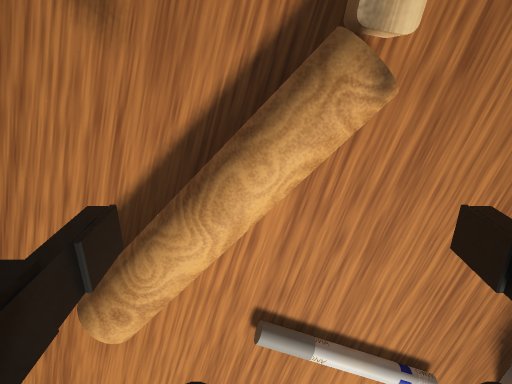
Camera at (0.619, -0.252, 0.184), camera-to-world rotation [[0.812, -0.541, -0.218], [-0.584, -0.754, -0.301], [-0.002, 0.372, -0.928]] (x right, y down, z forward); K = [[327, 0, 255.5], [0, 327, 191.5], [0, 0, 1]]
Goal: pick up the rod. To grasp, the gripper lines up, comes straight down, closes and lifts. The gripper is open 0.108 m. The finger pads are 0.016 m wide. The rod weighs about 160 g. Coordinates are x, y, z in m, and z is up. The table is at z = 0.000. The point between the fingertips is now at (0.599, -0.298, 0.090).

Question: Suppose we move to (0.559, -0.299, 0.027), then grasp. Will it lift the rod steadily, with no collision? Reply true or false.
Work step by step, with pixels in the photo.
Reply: Open fingertips: (113, 212) and (317, 212)
Their height above the table: 0.027 m
Way in: clear.
The fingers overlap it by 0.014 m from their tips.
They meet a corner or a slope.
That's too steep for friction to hold.
Answer: false
